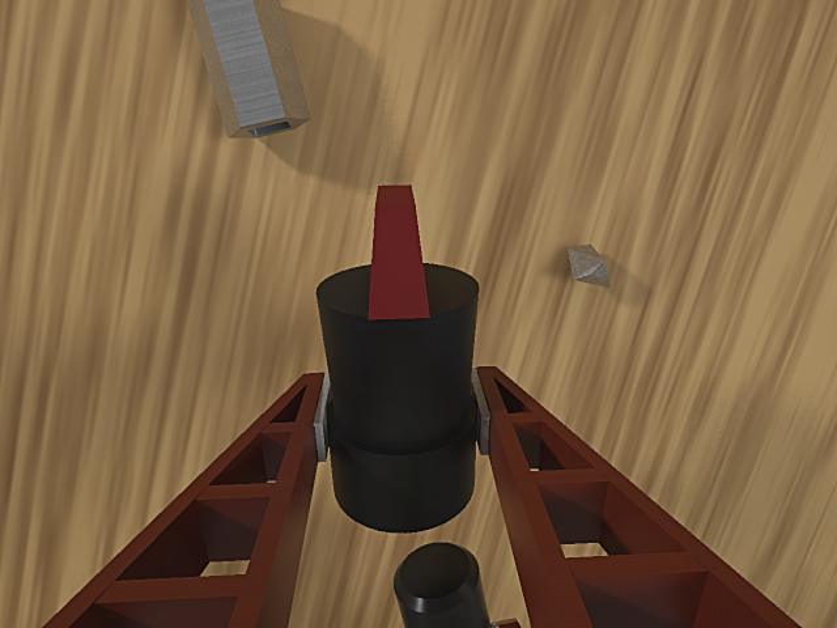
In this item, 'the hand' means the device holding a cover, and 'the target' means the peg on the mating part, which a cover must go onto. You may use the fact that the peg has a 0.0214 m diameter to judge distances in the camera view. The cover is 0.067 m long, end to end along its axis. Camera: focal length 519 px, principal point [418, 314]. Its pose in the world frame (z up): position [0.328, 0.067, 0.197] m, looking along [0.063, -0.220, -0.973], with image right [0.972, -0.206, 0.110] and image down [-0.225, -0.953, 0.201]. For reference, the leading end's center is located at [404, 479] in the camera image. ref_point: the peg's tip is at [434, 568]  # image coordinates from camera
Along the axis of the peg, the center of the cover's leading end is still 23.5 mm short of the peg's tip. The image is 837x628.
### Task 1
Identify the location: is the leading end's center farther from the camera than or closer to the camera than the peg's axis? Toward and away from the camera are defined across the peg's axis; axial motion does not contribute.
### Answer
farther
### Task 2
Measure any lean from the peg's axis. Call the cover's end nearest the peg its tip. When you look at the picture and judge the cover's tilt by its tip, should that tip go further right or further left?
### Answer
The tip should go further right.
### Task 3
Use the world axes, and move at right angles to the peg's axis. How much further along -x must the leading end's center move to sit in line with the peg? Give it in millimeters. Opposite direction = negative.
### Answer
-2
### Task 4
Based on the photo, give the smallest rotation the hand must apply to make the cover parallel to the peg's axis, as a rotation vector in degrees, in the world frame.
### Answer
[-6, -1, 10]
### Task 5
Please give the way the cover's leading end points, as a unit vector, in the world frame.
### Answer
[-0.17, -0.97, -0.19]
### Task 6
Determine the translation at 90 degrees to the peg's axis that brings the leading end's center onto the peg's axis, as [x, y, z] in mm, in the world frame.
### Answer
[2.2, -0.4, 4.4]
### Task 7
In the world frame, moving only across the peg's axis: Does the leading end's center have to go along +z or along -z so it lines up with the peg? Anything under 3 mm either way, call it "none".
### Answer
+z
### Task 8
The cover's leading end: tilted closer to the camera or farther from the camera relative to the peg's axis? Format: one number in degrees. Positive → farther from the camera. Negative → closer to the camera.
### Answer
+6
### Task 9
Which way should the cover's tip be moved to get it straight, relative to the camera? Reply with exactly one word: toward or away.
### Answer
toward
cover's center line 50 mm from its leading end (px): [397, 280]
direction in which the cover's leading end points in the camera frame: [0.02, 0.92, 0.39]
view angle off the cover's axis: 49 deg
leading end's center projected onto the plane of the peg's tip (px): [423, 557]
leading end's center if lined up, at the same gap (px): [415, 488]
